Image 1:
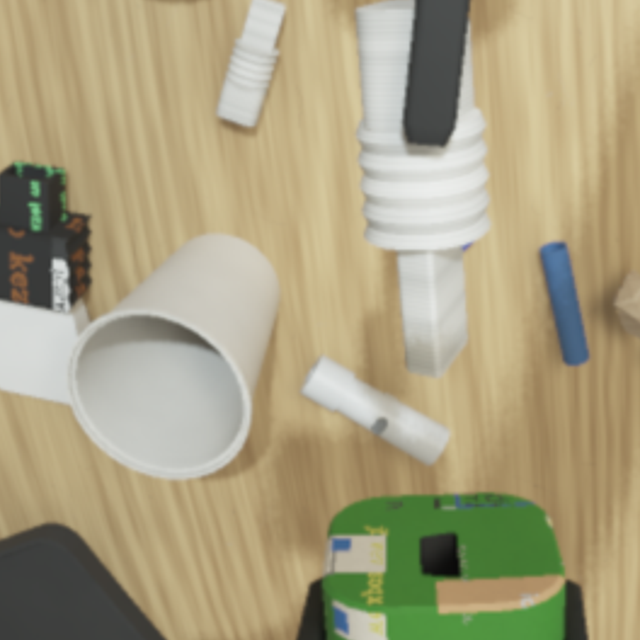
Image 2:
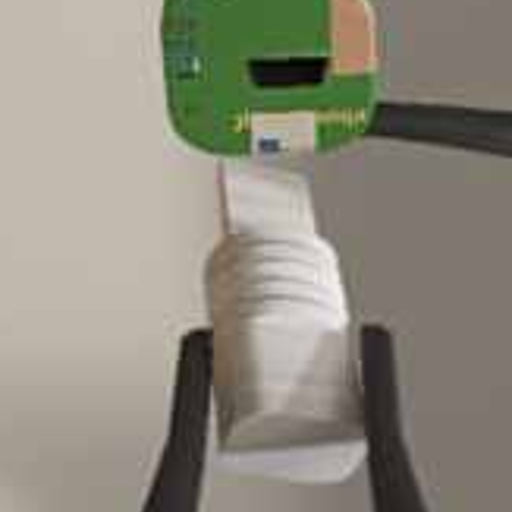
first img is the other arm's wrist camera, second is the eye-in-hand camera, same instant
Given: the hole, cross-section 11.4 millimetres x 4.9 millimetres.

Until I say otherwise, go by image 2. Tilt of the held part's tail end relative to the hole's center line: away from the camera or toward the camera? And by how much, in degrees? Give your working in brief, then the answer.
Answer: If it were straight, the held part would be seen about 38° from end-on
It's seen about 40° from end-on
Its tail end leans 40 - 38 = 2° away from the camera, so its leading end points toward the camera
So: away, 2°

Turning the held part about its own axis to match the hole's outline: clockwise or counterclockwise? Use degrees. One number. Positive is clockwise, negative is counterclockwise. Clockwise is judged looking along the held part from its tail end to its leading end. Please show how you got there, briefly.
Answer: Across its leading end, its midline runs from [217, 173] to [296, 189]
Matched to the hole, that would run from [215, 185] to [299, 177]
So it's rolled about 21° clockwise
So: -21

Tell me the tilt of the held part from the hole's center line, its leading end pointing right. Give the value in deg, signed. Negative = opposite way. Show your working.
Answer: Leading end at [257, 181]
30 mm back along its center line: [283, 363]
If it were straight, that would be at [260, 355]
The difference has a component of 22.5 px right
At about 9.67 px/mm, that's 22.5 / 9.67 = 2.3 mm
Its tail end leans asin(2.3 / 30) = 4° that way, so its leading end points left
So: -4

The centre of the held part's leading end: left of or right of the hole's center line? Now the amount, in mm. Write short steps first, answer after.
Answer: Leading end at [257, 181], hole at [287, 72]
Gap along the axis ≈ 24.5 mm
Pushed straight in, it lands at [255, 72]
Its miss has a component of 31.8 px left
Scale that way ≈ 7.3 px/mm
Offset = 31.8 / 7.3 = 4.4 mm
So: left, 4.4 mm
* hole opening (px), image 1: [439, 554]
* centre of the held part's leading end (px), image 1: [436, 358]
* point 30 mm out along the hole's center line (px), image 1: [434, 325]
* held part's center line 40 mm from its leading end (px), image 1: [414, 17]
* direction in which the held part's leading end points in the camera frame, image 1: [0.05, 0.96, 0.26]
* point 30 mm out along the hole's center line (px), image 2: [294, 210]
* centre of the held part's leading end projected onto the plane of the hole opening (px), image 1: [440, 537]

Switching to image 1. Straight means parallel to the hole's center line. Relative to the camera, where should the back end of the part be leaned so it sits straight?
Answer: Away from the camera

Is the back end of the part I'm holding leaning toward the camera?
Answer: Yes.
